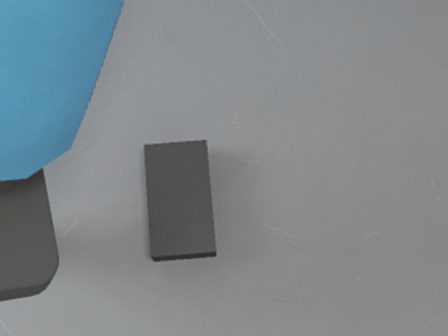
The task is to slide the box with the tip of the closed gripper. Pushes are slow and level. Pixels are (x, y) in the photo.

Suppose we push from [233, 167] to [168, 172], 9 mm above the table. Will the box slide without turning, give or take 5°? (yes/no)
no

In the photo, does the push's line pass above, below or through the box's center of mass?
Above it

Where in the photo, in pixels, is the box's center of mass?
[180, 201]

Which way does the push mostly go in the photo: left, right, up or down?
left
